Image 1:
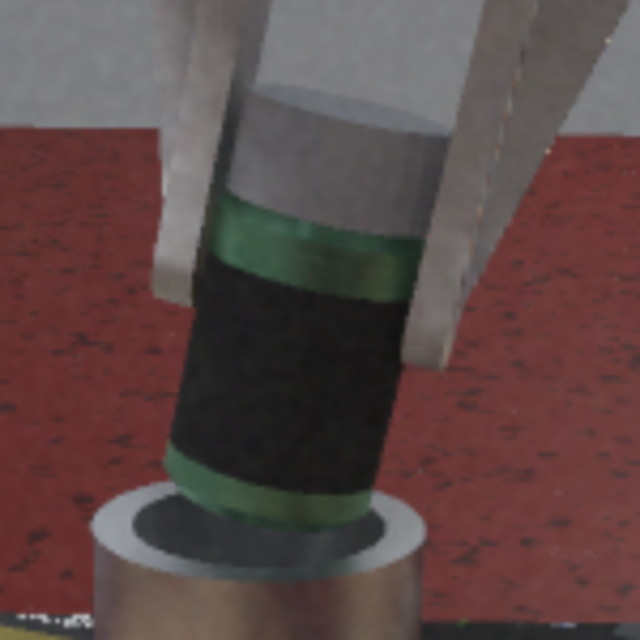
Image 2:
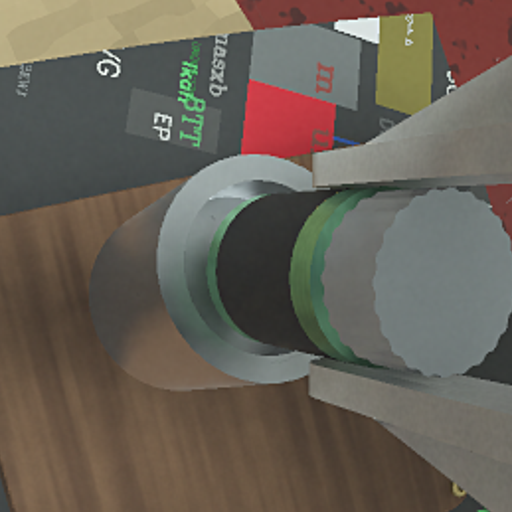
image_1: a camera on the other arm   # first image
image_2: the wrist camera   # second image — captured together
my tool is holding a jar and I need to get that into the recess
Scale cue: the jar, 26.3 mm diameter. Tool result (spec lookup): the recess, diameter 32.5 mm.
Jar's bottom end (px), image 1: (263, 498)
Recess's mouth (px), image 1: (259, 523)
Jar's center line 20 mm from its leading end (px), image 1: (297, 346)
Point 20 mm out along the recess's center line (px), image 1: (261, 370)
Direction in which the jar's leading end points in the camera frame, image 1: [-0.21, 0.92, 0.32]
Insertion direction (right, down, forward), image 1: [-0.02, 0.94, 0.34]
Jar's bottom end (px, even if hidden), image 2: (269, 268)
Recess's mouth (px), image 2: (267, 266)
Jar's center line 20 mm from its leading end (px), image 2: (330, 273)
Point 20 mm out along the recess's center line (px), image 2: (320, 248)
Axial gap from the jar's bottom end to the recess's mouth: 3.9 mm
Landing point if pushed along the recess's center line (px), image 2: (259, 271)
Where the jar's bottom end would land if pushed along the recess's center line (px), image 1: (263, 528)
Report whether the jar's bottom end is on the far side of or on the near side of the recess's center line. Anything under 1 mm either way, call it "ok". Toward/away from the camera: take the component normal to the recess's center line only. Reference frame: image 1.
Near side
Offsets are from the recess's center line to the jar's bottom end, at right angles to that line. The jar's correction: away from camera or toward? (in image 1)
Away from the camera.
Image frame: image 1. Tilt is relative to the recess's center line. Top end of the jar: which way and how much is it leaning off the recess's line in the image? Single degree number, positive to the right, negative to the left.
11°
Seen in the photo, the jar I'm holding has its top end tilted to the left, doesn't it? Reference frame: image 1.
No
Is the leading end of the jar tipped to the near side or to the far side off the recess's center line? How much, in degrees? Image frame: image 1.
0°
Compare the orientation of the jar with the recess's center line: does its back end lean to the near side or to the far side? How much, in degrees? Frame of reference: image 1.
0°
